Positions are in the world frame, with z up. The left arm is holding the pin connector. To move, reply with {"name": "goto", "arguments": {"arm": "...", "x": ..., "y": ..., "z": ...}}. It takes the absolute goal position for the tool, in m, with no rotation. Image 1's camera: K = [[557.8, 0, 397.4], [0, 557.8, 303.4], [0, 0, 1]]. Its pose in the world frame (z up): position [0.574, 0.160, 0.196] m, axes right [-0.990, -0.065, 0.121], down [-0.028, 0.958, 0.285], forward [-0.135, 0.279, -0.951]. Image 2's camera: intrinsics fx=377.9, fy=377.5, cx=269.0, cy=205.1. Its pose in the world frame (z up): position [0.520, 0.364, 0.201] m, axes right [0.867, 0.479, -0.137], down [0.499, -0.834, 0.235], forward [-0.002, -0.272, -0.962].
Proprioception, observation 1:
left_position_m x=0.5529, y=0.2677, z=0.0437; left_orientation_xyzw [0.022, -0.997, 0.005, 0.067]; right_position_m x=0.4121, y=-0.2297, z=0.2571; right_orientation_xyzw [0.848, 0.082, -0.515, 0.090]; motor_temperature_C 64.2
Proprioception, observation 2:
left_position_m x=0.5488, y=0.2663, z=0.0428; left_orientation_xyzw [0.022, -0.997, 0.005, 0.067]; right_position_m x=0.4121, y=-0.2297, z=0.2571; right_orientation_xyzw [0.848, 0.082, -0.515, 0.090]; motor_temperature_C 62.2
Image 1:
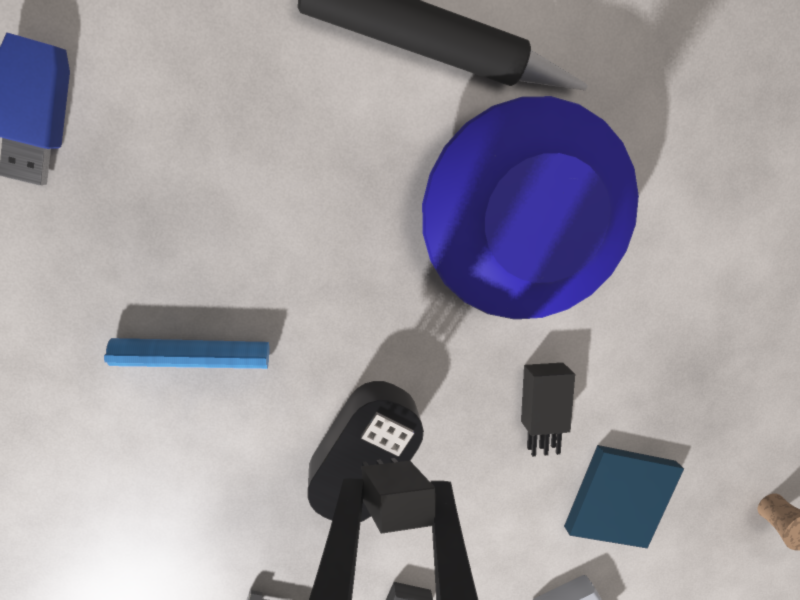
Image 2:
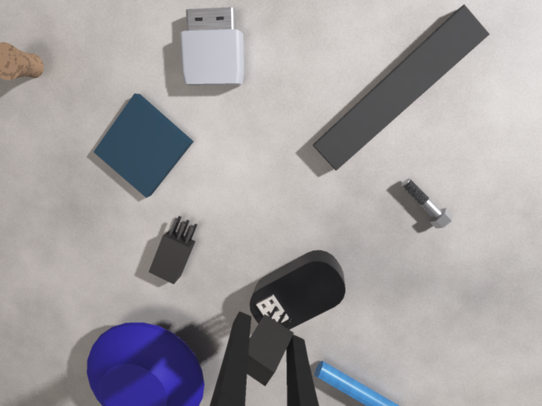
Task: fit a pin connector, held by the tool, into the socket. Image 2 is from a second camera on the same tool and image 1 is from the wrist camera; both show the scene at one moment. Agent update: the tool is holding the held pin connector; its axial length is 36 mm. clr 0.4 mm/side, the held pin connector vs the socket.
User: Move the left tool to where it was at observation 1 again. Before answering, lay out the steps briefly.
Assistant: Now at x=0.5488, y=0.2663, z=0.0428
Move by x=0.0041, y=0.0014, z=0.0009
x: 0.5488 + 0.0041 = 0.5529
y: 0.2663 + 0.0014 = 0.2677
z: 0.0428 + 0.0009 = 0.0437
Final answer: {"name": "goto", "arguments": {"arm": "left", "x": 0.5529, "y": 0.2677, "z": 0.0437}}

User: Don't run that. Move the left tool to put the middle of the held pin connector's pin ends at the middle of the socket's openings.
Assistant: {"name": "goto", "arguments": {"arm": "left", "x": 0.5449, "y": 0.2595, "z": 0.0321}}
